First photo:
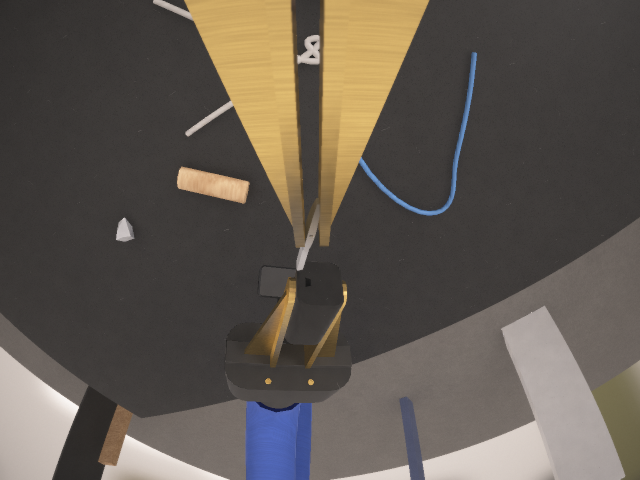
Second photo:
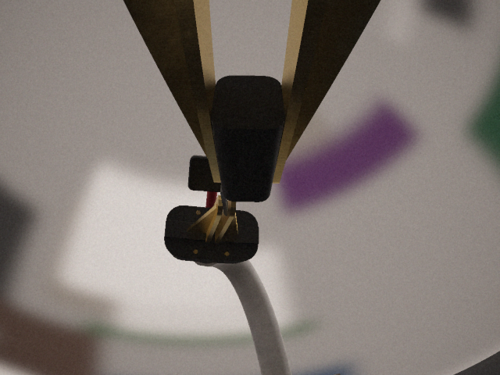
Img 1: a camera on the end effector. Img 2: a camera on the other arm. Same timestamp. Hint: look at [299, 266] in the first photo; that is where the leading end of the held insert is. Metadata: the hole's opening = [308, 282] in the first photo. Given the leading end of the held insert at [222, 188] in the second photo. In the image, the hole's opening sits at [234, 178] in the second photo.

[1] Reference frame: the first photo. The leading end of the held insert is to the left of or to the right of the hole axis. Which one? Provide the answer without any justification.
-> Left
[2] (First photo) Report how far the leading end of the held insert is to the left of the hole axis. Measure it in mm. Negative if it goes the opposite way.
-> +6.0
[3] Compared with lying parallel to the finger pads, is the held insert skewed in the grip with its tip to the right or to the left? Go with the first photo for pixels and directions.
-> Left
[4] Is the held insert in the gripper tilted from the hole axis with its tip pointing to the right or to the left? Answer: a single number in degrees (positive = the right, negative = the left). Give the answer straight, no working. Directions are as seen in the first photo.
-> 0
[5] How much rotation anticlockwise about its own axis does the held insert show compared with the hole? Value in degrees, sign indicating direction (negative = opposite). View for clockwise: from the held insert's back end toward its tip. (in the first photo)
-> +1
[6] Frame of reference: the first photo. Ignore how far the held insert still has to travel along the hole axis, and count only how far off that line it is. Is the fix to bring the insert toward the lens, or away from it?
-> Away from the lens, 6.9 mm.
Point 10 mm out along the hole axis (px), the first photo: [312, 271]
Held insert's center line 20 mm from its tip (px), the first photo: [308, 237]
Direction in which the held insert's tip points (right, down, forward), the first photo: [-0.21, 0.61, 0.76]
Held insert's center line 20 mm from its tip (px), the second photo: [224, 203]
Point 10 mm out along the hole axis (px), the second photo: [234, 187]
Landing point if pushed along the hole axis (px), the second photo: [219, 169]
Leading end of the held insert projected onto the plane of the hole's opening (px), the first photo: [292, 290]
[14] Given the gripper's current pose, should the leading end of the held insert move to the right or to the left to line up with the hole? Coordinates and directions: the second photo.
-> Right
